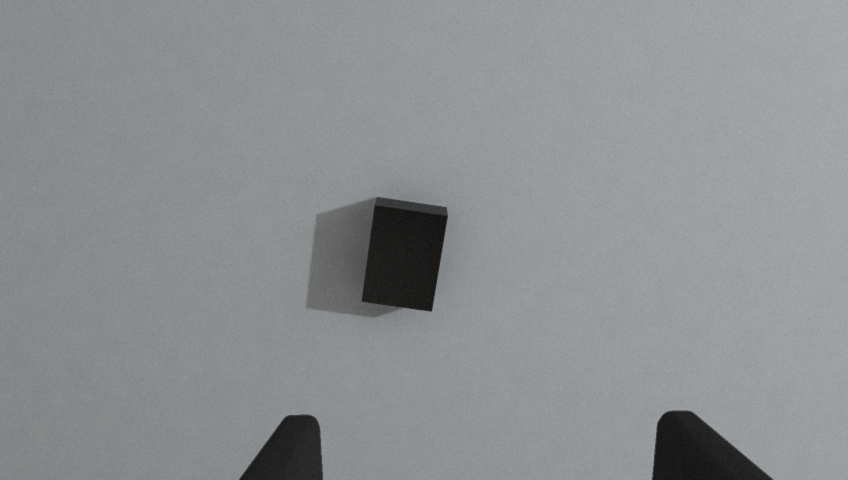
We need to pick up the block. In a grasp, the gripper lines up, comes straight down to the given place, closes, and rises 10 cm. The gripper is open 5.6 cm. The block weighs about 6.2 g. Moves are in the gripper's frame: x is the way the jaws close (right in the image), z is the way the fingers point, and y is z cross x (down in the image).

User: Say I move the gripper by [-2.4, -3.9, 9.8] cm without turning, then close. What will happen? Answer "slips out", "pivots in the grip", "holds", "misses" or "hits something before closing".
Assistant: misses

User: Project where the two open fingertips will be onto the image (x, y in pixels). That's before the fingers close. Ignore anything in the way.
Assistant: [279, 144] and [474, 142]

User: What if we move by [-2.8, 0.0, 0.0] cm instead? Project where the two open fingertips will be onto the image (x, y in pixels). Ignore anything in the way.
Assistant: [158, 459] and [490, 455]

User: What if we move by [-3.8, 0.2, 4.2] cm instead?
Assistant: [180, 358] and [426, 355]
